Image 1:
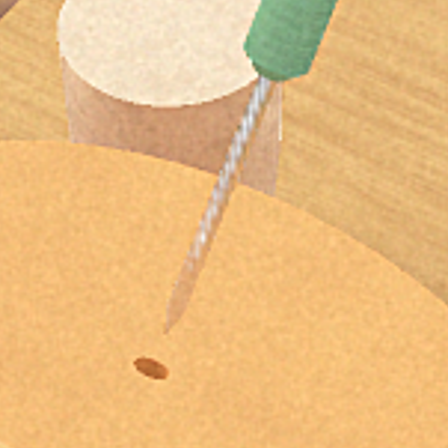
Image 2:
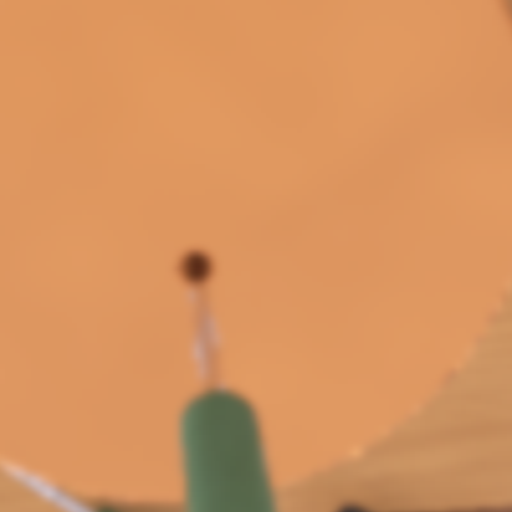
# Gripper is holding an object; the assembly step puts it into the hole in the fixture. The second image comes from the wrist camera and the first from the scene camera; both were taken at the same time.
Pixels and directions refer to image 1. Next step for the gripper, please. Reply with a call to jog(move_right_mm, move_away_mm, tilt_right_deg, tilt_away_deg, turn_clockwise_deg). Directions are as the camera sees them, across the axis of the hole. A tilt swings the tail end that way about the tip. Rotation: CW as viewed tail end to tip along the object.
jog(0.0, 0.0, 0, 0, 0)
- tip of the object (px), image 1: (165, 333)
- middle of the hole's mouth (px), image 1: (151, 368)
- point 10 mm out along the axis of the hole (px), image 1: (183, 290)
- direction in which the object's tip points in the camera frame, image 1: [-0.33, 0.85, 0.41]
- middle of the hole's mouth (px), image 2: (195, 268)
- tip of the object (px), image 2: (198, 283)
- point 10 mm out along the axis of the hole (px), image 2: (201, 302)
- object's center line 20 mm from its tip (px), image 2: (209, 359)
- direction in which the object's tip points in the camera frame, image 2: [0.00, -0.33, 0.94]
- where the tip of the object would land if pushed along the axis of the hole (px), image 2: (195, 268)
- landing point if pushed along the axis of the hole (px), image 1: (151, 368)
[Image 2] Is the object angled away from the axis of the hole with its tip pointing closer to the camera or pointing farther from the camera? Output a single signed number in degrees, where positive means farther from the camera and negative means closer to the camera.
0
